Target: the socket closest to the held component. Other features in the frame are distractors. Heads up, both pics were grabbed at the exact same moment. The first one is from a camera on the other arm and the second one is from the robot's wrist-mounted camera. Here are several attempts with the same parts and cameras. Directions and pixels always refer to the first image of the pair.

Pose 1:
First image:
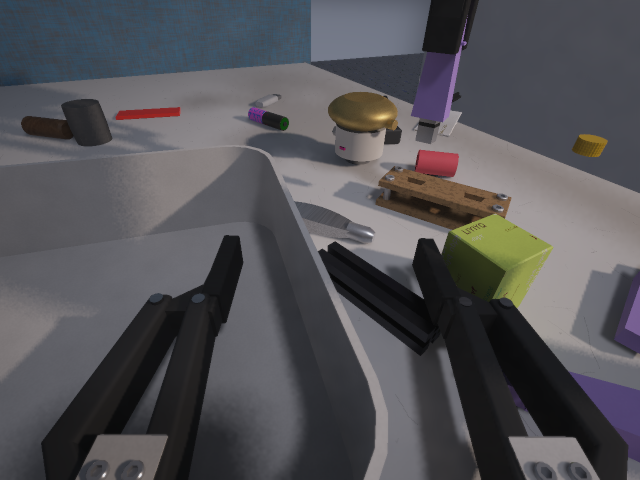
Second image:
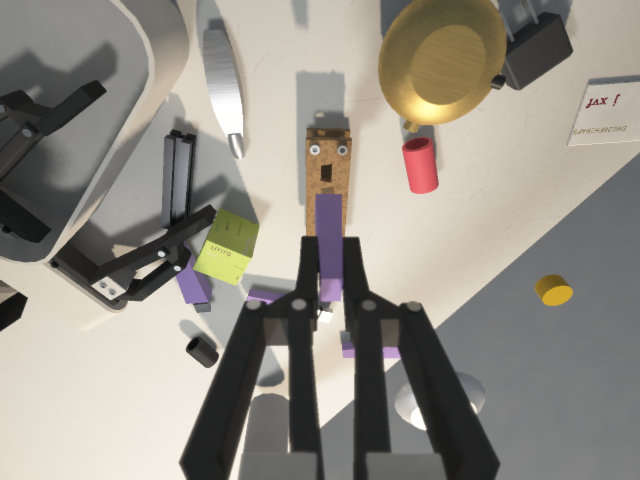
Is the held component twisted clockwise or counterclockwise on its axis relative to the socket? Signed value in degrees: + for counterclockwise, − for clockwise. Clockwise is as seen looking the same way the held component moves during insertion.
0
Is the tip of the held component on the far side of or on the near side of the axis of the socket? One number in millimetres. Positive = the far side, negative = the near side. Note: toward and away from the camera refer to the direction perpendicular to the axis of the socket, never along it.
0.0
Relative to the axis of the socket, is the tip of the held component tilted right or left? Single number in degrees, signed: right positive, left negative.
0
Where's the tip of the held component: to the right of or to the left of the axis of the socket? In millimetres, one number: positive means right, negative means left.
0.0
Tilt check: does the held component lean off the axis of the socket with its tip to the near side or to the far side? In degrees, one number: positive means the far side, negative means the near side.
0
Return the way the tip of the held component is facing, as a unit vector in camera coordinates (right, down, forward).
[-0.02, 0.79, 0.61]

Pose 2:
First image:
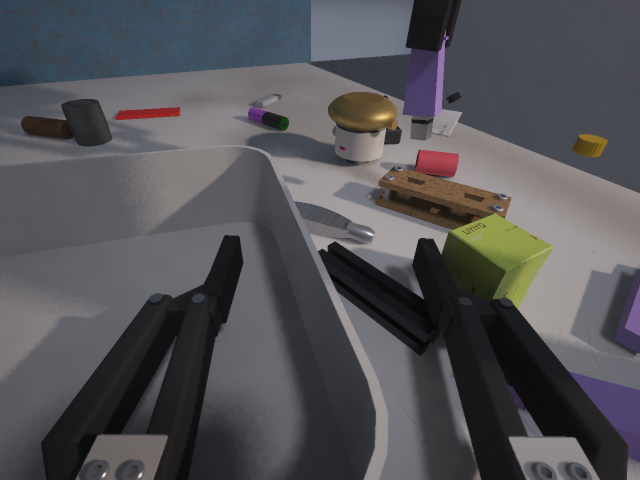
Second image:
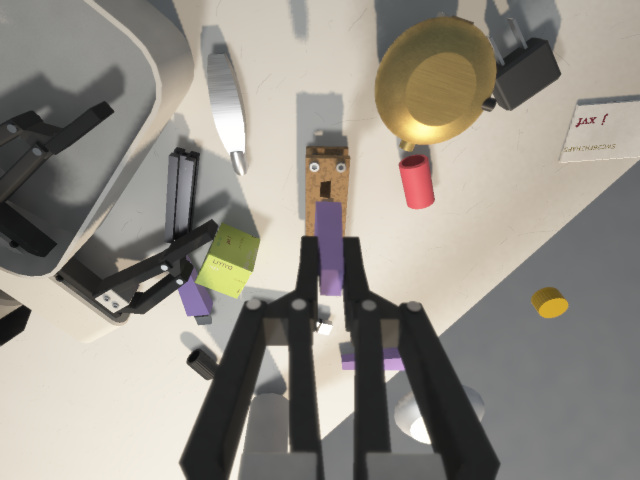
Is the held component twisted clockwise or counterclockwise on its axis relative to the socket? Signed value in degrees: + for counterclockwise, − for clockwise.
-2
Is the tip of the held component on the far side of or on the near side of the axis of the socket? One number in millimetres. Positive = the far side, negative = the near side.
+1.0
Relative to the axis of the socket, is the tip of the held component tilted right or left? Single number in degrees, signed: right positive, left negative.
+6
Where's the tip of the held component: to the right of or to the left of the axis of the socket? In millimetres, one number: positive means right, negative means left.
-3.2
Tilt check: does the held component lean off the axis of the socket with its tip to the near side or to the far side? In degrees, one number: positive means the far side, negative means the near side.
-2
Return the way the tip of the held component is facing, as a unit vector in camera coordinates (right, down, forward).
[0.08, 0.82, 0.56]
